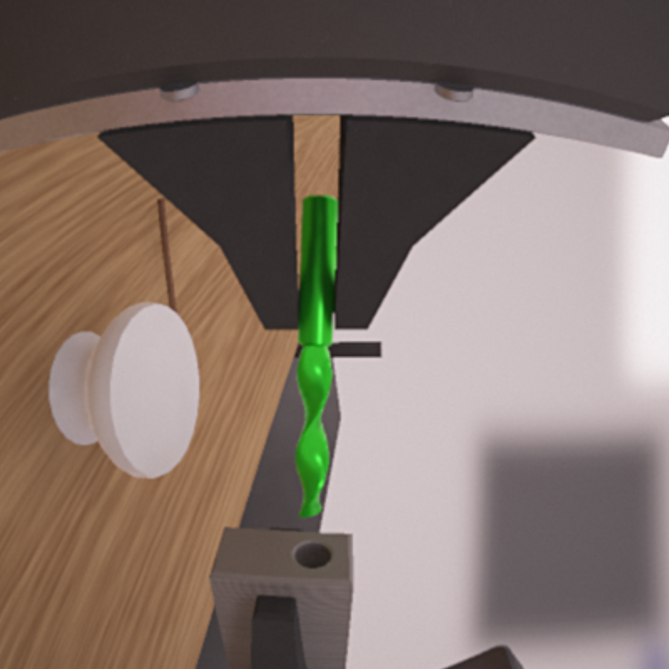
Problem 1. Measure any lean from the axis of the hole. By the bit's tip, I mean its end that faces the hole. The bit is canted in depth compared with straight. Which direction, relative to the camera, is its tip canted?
Toward the camera
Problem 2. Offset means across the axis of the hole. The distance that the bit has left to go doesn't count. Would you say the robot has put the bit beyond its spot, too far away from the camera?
Yes
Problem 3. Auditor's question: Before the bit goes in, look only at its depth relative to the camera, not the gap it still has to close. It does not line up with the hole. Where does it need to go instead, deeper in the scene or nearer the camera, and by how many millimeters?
Nearer the camera, 9.0 mm
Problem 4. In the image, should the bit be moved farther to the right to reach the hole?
Yes
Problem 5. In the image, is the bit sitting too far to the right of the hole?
No
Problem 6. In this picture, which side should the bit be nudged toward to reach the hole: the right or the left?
It should be nudged toward the right.
